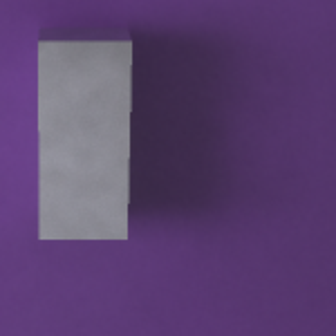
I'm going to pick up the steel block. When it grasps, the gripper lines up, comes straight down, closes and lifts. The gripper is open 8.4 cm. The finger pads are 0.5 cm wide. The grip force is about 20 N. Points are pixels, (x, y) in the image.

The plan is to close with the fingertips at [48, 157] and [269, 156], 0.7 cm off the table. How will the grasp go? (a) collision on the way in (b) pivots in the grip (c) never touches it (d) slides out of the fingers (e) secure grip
a
